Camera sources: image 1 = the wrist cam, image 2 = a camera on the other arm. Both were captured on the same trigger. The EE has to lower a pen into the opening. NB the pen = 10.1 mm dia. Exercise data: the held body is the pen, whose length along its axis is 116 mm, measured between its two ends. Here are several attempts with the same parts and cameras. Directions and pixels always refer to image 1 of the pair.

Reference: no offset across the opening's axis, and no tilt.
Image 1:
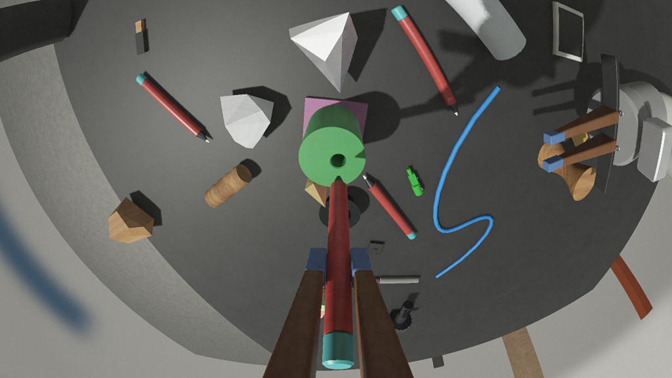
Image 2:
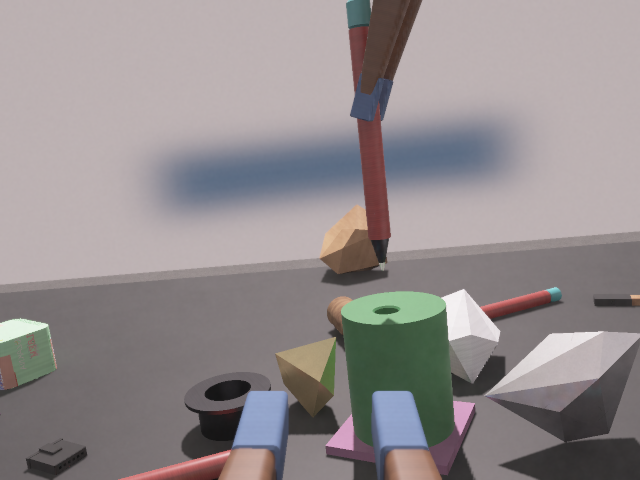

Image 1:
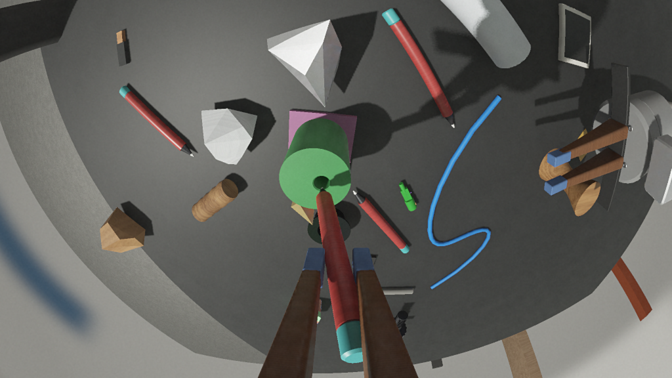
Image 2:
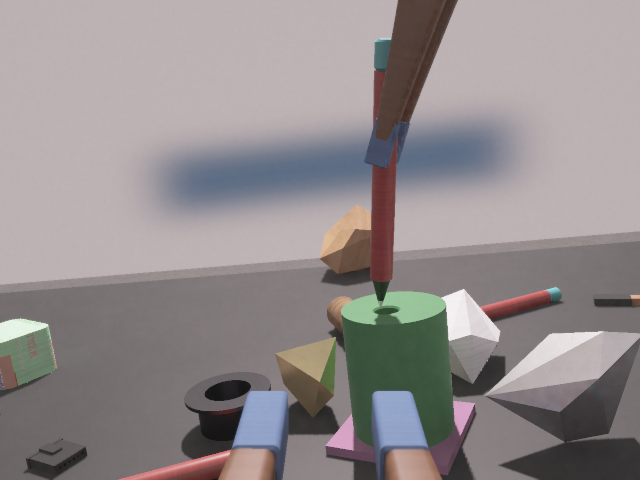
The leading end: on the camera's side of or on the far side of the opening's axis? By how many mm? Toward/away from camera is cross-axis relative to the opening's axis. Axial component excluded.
far side, 3 mm
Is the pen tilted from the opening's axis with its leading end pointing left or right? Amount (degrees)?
left, 7°
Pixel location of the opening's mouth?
[321, 183]

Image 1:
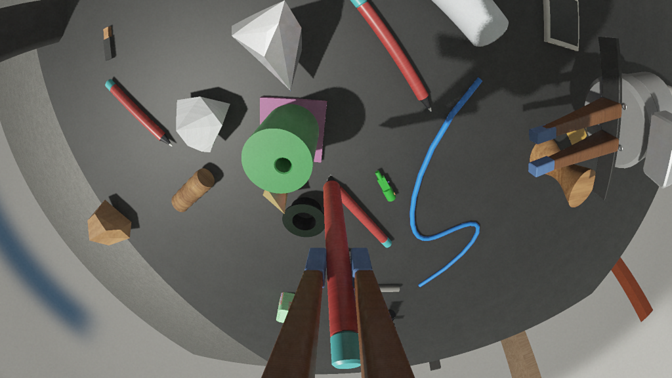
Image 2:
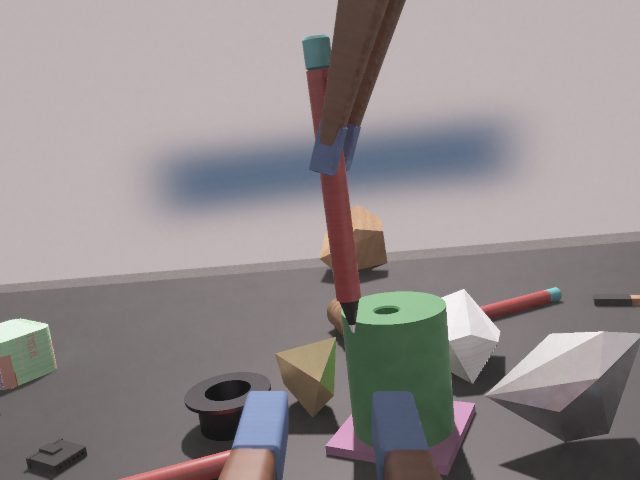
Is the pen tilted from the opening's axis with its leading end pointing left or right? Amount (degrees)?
left, 4°
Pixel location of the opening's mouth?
[283, 165]

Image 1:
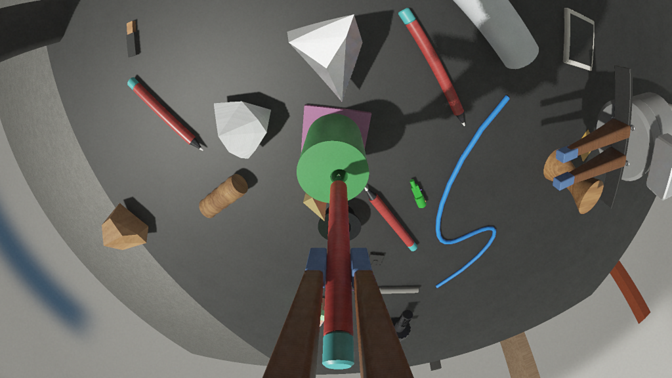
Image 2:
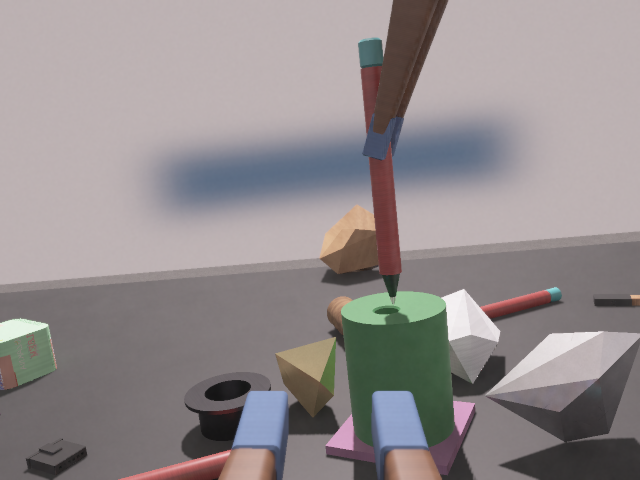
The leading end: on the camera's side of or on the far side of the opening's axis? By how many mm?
camera's side, 3 mm
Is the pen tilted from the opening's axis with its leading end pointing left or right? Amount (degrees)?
0°
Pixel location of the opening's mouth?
[339, 176]
